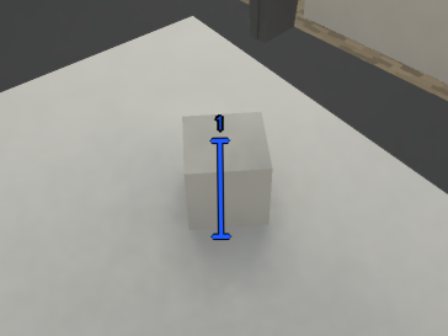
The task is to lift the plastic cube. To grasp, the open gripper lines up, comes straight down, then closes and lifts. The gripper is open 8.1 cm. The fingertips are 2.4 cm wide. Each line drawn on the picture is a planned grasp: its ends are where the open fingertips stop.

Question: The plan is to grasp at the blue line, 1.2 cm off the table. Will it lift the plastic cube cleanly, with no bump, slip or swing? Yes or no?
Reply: Yes
